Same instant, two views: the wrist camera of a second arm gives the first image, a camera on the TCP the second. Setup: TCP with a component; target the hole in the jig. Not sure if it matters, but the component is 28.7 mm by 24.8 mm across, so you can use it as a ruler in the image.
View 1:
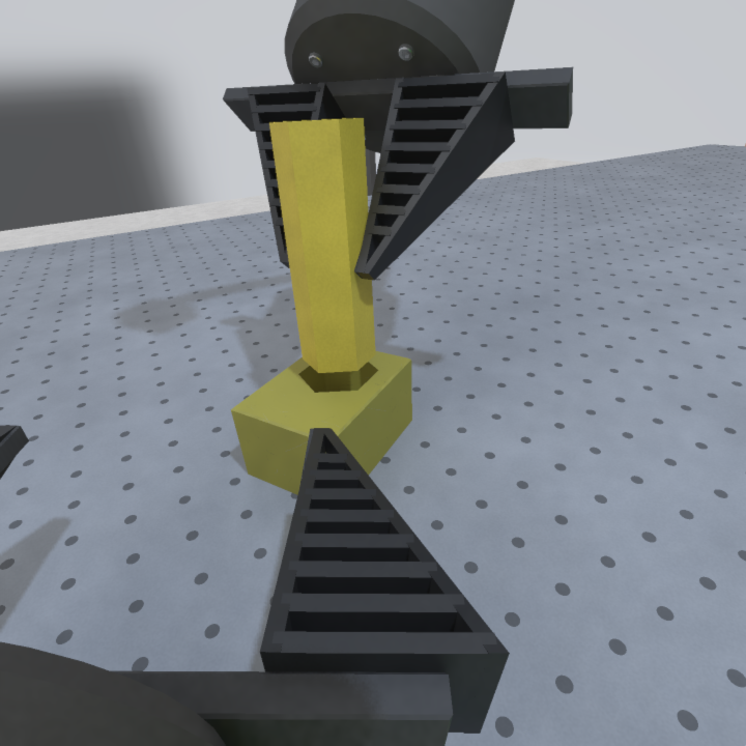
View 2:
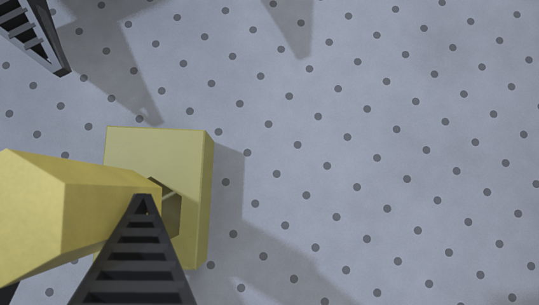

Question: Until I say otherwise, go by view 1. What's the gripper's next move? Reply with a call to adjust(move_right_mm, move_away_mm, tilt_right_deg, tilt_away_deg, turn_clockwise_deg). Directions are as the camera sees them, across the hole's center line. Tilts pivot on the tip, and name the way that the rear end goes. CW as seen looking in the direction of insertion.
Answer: adjust(-0.9, 5.6, -1, -2, 2)
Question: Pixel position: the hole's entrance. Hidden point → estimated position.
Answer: (338, 372)
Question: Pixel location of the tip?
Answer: (339, 356)
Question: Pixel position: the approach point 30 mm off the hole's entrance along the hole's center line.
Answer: (331, 304)
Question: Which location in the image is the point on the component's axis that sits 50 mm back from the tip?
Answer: (326, 224)
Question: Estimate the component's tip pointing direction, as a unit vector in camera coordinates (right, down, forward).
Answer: [0.04, 0.87, 0.49]
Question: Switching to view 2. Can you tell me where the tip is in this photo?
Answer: (131, 204)
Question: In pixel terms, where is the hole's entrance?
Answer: (147, 214)
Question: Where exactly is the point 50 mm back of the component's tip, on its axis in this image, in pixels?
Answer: (73, 210)
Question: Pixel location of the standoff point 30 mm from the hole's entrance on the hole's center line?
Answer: (122, 215)
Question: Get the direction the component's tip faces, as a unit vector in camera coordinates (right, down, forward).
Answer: [-0.03, 0.10, 0.99]
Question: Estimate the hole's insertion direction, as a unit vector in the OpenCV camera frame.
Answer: [-0.02, 0.14, 0.99]
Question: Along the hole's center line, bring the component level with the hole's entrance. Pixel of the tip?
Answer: (139, 204)
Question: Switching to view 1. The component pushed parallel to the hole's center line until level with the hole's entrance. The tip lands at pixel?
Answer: (341, 379)
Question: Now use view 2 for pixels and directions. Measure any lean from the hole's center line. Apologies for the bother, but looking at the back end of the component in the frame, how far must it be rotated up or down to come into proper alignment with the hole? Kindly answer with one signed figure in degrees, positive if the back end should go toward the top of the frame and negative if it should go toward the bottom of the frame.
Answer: +2°
